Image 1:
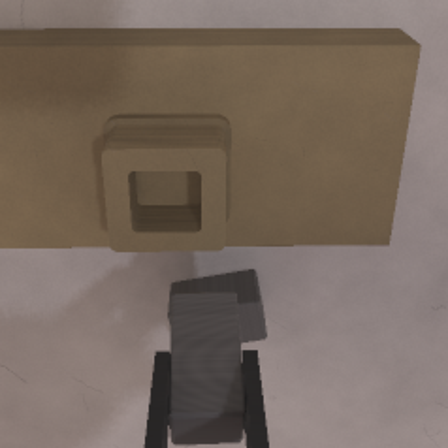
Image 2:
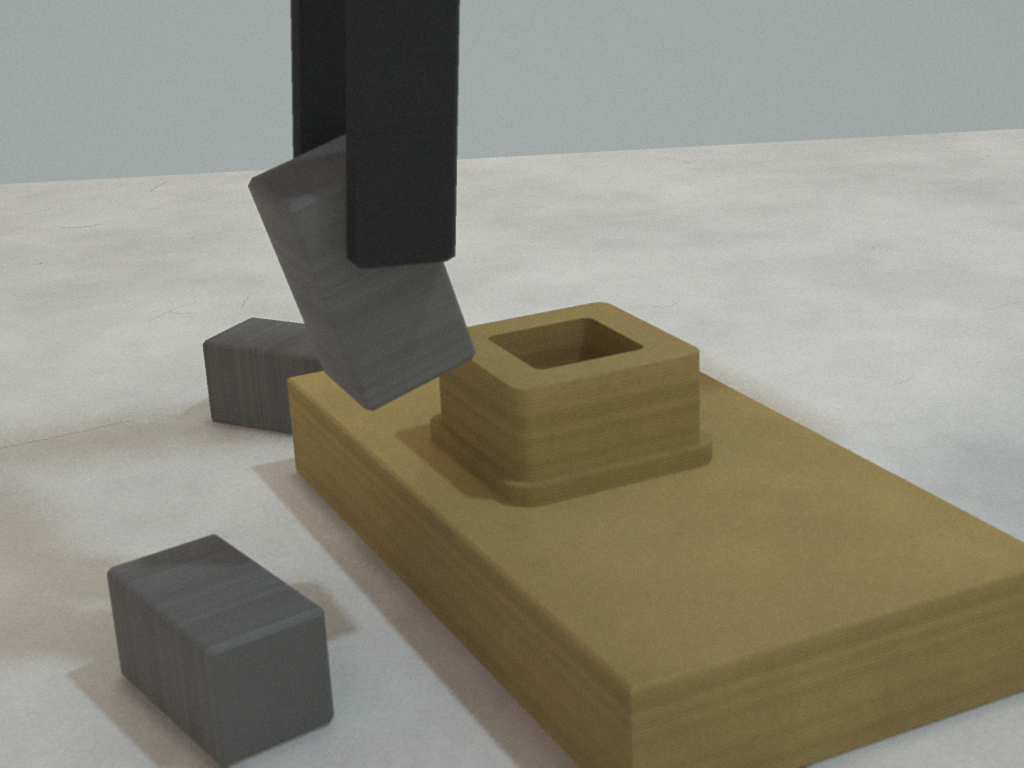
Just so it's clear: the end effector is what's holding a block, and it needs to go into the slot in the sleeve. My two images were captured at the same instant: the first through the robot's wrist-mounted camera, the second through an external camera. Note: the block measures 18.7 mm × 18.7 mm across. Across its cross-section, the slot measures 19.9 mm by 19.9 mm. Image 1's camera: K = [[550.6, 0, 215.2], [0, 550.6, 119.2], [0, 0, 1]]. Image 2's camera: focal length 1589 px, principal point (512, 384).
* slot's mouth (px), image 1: (165, 202)
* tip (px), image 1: (204, 307)
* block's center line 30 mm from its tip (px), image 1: (207, 415)
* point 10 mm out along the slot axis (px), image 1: (163, 223)
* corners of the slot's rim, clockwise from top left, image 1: (127, 171), (201, 171), (201, 232), (131, 232)
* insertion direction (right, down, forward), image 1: [-0.02, -0.41, 0.91]
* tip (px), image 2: (400, 367)
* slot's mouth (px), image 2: (564, 342)
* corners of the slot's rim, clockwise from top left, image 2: (484, 337), (588, 316), (647, 348), (538, 370)
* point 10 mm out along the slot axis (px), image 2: (562, 284)
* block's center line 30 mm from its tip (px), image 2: (331, 189)
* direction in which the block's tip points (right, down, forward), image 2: [0.29, 0.84, 0.47]
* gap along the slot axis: 5.3 mm
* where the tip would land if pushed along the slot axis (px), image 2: (403, 400)
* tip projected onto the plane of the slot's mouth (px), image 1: (204, 295)
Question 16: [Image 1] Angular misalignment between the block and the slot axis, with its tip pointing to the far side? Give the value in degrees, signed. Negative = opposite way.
-17
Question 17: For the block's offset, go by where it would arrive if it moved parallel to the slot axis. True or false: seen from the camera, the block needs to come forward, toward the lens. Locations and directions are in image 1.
True
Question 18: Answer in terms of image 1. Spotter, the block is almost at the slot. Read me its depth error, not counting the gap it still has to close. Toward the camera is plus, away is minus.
-32.4 mm
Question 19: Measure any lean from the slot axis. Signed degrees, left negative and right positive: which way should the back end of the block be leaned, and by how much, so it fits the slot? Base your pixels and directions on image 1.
-2°
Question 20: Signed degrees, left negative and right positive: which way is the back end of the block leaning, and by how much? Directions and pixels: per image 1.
+2°
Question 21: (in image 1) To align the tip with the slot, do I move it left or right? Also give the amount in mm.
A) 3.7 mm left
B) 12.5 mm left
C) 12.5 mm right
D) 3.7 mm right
B
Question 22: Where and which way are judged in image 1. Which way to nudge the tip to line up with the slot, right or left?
left
